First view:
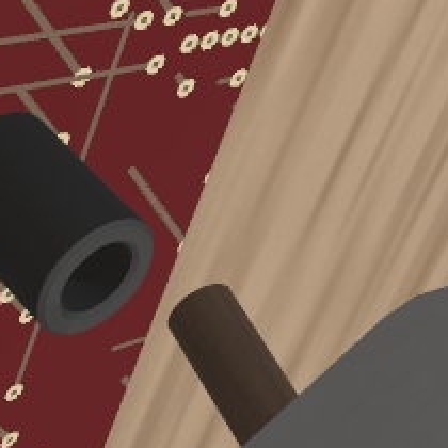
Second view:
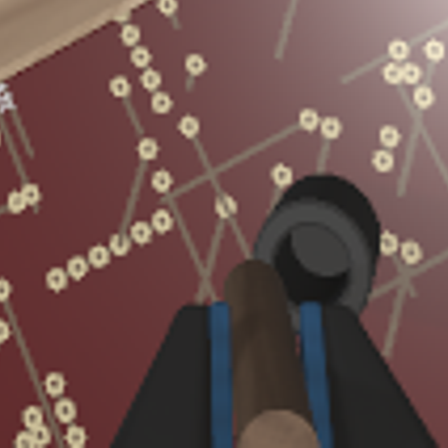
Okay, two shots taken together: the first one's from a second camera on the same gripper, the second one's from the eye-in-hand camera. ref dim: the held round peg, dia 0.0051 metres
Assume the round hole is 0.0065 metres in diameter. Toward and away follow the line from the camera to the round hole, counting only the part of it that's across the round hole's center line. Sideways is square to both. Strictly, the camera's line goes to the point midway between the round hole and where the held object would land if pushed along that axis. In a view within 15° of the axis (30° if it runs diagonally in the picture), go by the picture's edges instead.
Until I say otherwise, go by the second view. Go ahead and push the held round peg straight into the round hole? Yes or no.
No. Tilt the held round peg's rear end 11° to the left and 4° toward the top of the picture, pivoting on its tip. Shift the held round peg 3.9 mm to the right. Then push it straight in.
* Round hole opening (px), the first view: [99, 280]
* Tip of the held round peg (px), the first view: [199, 308]
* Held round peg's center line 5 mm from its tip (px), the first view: [233, 363]
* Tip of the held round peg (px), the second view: [254, 294]
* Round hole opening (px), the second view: [311, 268]
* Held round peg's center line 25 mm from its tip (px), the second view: [274, 423]
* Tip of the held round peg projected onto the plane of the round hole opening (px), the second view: [266, 271]
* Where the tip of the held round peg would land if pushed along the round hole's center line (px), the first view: [129, 237]
